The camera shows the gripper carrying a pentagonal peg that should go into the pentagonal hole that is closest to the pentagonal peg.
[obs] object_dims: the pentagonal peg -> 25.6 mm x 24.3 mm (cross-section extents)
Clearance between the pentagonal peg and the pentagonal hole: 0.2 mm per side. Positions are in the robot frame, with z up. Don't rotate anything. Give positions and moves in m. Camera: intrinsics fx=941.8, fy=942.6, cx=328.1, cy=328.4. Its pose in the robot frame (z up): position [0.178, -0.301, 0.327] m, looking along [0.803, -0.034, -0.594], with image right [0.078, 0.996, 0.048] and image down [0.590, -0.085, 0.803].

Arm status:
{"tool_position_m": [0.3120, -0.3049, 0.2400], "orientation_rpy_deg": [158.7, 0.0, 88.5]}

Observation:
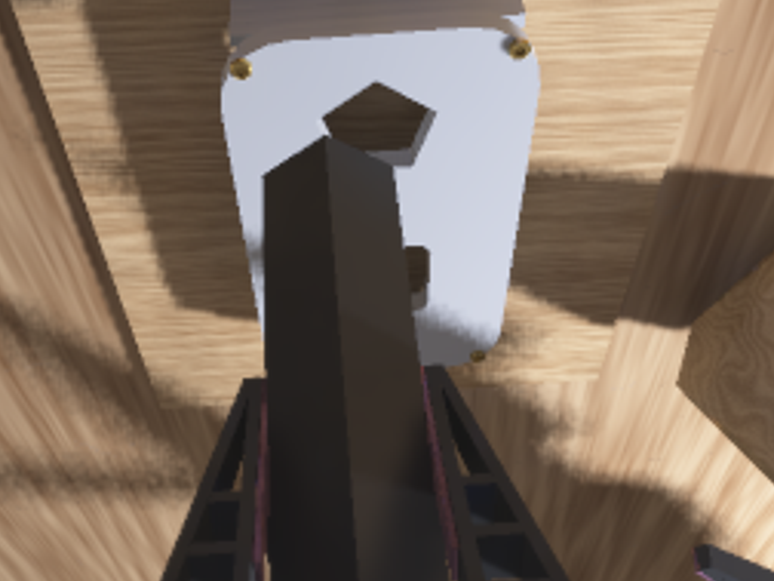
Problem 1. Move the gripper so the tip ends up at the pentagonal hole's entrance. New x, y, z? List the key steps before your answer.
Now at [0.3120, -0.3049, 0.2400]
Move by [0.0062, 0.0109, -0.0212]
x: 0.3120 + 0.0062 = 0.3182
y: -0.3049 + 0.0109 = -0.2940
z: 0.2400 - 0.0212 = 0.2188
Answer: [0.3182, -0.2940, 0.2188]

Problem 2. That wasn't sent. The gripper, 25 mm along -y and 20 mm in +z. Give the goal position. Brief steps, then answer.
Now at [0.3120, -0.3049, 0.2400]
Move by [0.0000, -0.0250, 0.0200]
x: 0.3120 + 0.0000 = 0.3120
y: -0.3049 - 0.0250 = -0.3299
z: 0.2400 + 0.0200 = 0.2600
Answer: [0.3120, -0.3299, 0.2600]

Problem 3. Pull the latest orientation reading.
[158.7, 0.0, 88.5]
